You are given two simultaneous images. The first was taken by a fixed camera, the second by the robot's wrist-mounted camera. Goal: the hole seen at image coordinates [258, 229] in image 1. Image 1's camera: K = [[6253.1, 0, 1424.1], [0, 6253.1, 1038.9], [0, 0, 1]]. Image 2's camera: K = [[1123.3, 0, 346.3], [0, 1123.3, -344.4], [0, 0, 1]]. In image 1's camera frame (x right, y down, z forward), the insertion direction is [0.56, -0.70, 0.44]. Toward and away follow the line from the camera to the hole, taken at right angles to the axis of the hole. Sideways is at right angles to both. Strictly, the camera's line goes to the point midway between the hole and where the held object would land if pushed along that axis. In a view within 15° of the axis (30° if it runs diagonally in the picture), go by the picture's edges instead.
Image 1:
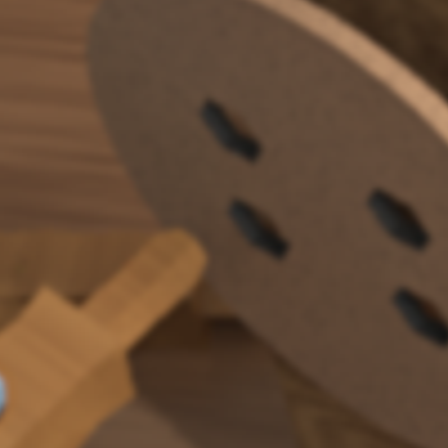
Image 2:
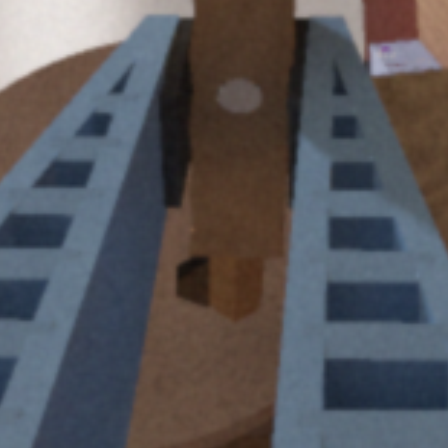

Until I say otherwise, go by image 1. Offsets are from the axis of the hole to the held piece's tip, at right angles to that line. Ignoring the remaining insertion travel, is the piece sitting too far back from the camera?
Yes.

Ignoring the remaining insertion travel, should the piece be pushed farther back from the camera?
No.

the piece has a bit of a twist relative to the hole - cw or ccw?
cw

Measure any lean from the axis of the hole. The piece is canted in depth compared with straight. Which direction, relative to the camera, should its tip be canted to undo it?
Away from the camera

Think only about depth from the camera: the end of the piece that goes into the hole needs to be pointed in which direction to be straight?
Away from the camera
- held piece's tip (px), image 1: (189, 245)
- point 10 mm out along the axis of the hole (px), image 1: (198, 290)
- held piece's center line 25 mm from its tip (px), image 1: (30, 398)
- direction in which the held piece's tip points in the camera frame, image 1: [0.60, -0.70, 0.39]
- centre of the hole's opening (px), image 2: (206, 277)
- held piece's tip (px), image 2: (236, 303)
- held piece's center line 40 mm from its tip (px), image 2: (243, 59)
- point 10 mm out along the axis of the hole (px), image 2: (204, 220)
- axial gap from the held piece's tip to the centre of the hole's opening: 4 mm
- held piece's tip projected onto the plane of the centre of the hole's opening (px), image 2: (236, 325)
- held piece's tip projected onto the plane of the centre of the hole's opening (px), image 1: (212, 222)

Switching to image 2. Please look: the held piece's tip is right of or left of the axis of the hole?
right

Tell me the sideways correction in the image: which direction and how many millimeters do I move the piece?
Left, 4 mm
